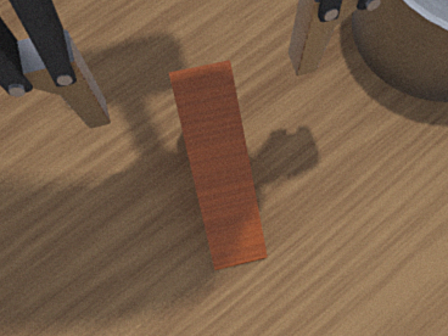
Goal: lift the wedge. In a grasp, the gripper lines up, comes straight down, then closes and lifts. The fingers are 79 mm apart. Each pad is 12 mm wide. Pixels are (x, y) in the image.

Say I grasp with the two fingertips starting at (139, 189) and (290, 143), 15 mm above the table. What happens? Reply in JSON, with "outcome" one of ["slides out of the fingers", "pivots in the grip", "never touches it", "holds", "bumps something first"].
{"outcome": "holds"}
